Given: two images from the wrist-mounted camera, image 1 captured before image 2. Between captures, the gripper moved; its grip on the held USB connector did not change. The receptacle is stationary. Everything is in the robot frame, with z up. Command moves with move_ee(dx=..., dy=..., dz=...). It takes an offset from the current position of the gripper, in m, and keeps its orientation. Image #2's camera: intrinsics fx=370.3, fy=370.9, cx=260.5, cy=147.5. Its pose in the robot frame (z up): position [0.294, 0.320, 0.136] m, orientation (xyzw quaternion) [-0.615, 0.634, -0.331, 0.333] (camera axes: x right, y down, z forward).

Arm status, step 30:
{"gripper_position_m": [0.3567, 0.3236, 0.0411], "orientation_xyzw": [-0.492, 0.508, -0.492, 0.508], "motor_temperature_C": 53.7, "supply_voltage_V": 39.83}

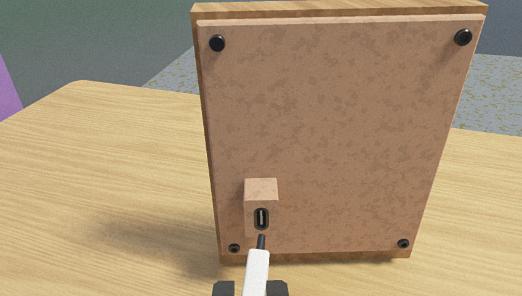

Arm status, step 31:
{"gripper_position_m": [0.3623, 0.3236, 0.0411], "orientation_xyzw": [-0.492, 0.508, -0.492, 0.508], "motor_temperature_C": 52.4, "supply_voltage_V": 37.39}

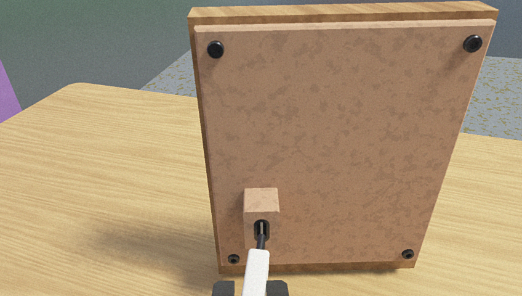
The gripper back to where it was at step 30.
move_ee(dx=-0.0056, dy=0.0000, dz=0.0000)
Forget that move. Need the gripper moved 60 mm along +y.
move_ee(dx=0.0000, dy=0.0600, dz=0.0000)
